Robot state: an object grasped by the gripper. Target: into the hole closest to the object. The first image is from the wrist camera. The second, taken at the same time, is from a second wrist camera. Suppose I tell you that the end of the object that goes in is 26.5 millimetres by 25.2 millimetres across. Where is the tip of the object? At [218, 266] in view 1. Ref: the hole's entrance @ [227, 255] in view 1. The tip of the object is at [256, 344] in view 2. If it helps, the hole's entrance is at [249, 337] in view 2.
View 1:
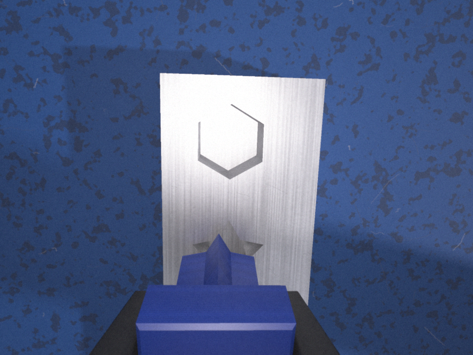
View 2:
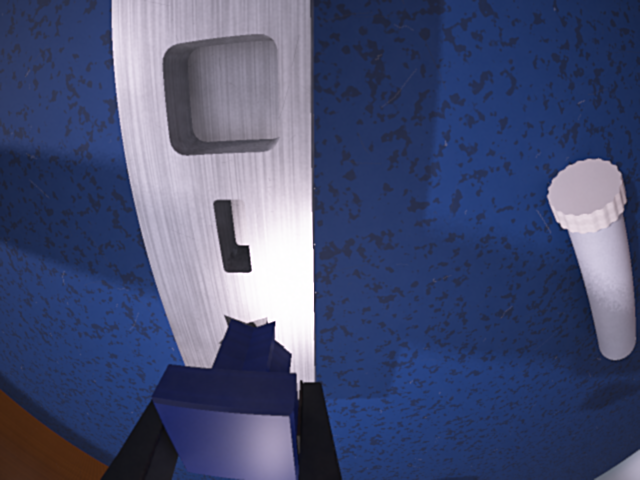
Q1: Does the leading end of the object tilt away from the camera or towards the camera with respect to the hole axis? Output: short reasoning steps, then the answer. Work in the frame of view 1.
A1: If it were straight, the object would be seen about 27° from end-on
It's seen about 35° from end-on
Its rear end leans 35 - 27 = 8° away from the camera, so its leading end points towards the camera
So: towards

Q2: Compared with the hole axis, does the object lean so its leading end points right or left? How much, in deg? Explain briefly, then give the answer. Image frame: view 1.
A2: Leading end at [218, 266]
30 mm back along its center line: [216, 327]
If it were straight, that would be at [218, 314]
The difference has a component of 2.1 px left
At about 3.5 px/mm, that's 2.1 / 3.5 = 0.6 mm
Its rear end leans asin(0.6 / 30) = 1° that way, so its leading end points right
So: right, 1 degree

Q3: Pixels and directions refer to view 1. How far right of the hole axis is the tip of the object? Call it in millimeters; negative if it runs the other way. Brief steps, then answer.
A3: Leading end at [218, 266], hole at [227, 255]
Gap along the axis ≈ 5.2 mm
Pushed straight in, it lands at [218, 260]
Its miss has a component of 10.0 px left
Scale that way ≈ 2.57 px/mm
Offset = 10.0 / 2.57 = 3.9 mm
So: -3.9

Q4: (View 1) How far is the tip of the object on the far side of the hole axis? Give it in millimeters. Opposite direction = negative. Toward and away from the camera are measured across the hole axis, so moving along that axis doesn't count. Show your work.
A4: View 1: leading end at [218, 266], hole at [227, 255]
View 2: leading end at [256, 344], hole at [249, 337]
Let g be the gap along the axis, d the offset away from view 1's camera, and s the offset to the right in view 1
s ≈ -3.9 mm
In view 1 it looks 3.7 mm out along the axis: 0.42 g + 0.91 d + 0.03 s = 3.7
In view 2 it looks 1.7 mm out along the axis: 0.73 g - 0.64 d + 0.24 s = 1.7
Solving: g = 5.2 mm, d = 1.8 mm
So: 1.8
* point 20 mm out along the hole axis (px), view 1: [229, 281]
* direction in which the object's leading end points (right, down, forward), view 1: [-0.04, -0.33, 0.94]
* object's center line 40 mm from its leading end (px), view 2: [235, 428]
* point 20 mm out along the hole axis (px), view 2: [240, 377]
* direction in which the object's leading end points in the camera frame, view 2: [0.00, -0.35, 0.94]
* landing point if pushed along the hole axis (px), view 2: [258, 334]

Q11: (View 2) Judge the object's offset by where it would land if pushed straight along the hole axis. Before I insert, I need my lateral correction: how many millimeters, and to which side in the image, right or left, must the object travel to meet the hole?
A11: 3.1 mm, left

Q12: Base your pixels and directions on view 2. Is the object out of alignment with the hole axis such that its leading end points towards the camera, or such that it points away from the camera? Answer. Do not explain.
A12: away

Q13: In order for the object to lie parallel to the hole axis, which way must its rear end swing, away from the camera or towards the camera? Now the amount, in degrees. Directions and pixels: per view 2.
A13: away, 8 degrees
